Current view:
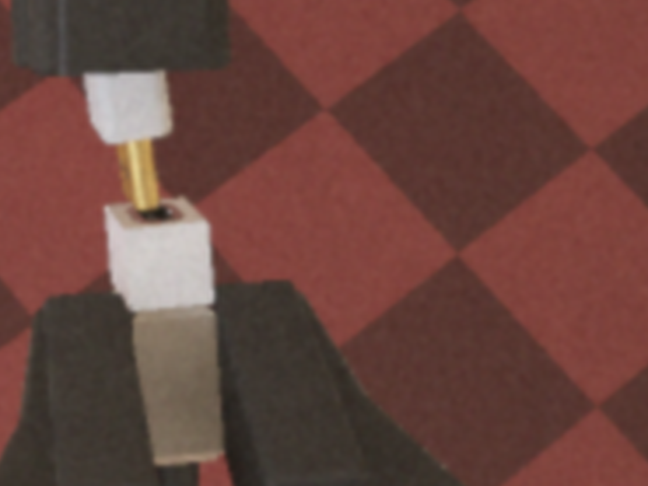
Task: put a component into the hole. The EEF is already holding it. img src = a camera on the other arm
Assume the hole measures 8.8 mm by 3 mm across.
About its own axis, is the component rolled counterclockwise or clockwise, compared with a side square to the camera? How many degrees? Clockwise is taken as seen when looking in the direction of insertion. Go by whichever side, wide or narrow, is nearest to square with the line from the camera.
6.8 degrees counterclockwise
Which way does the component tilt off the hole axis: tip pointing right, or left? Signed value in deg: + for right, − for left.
3.2
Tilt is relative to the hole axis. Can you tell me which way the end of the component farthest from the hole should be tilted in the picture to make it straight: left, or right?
Right
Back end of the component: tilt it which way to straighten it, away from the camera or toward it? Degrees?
Away from the camera, 4.2°
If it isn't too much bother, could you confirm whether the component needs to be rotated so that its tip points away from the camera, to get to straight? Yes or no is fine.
No
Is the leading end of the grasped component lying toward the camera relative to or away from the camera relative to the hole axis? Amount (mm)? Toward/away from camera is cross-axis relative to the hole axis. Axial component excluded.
6.7 mm toward
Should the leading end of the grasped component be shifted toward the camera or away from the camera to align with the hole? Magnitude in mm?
6.7 mm away
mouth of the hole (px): [154, 213]
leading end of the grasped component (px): [141, 199]
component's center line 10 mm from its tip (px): [126, 98]
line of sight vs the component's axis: 75.5 degrees
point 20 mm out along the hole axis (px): [137, 12]
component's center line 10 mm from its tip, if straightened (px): [132, 96]
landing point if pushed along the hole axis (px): [144, 227]
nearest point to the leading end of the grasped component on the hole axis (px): [152, 186]
